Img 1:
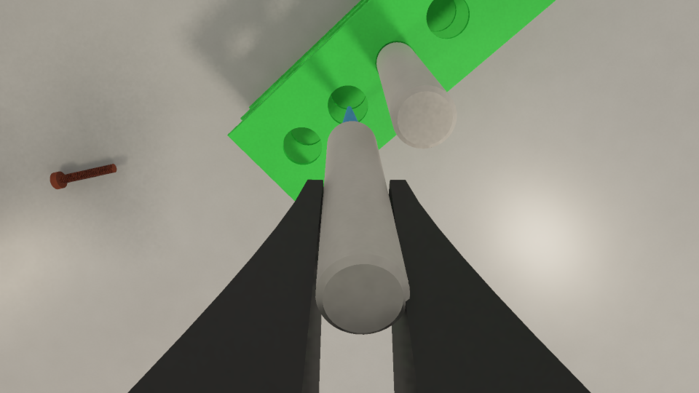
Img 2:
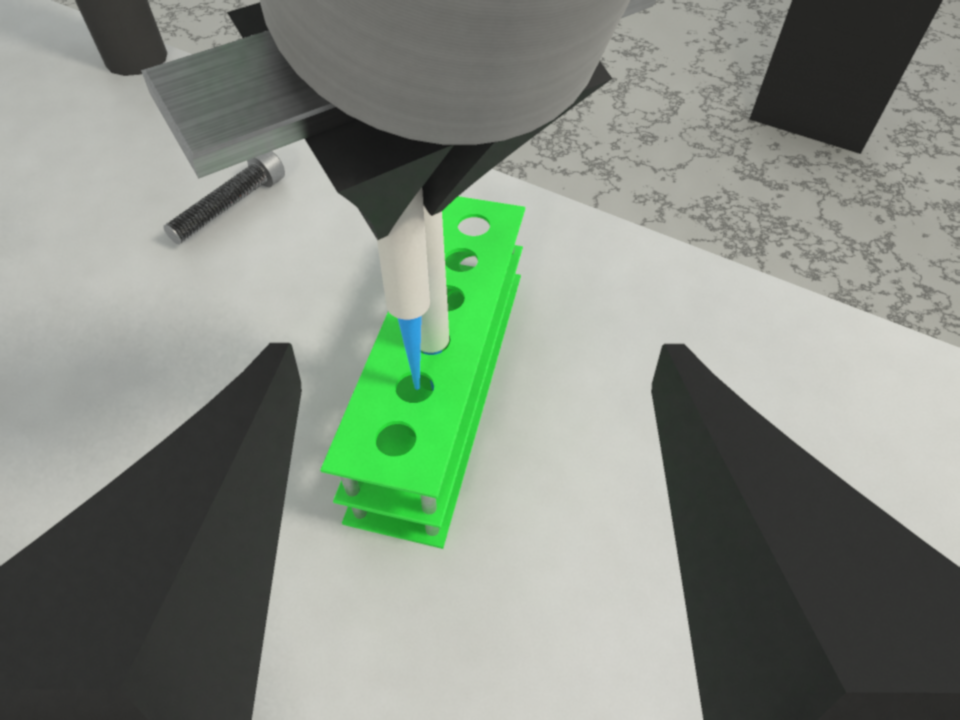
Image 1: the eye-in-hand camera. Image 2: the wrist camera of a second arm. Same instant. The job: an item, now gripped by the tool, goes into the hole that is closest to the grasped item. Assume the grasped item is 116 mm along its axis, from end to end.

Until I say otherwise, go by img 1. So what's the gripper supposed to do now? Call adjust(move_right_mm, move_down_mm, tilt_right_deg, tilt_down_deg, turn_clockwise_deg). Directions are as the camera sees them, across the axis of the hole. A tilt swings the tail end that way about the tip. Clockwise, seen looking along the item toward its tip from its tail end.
adjust(-0.5, -0.9, -1, 0, 0)
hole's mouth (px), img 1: [347, 105]
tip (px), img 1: [349, 108]
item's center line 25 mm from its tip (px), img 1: [350, 127]
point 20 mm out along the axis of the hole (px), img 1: [347, 120]
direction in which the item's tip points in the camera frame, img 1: [-0.02, -0.38, 0.93]
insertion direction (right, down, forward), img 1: [0.00, -0.39, 0.92]
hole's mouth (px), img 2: [414, 386]
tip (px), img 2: [417, 387]
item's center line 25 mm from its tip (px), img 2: [412, 341]
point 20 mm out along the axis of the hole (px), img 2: [409, 351]
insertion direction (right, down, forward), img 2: [0.02, 0.60, 0.80]
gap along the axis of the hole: 0.2 mm
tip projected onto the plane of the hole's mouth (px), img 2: [417, 387]
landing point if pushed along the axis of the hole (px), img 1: [349, 108]
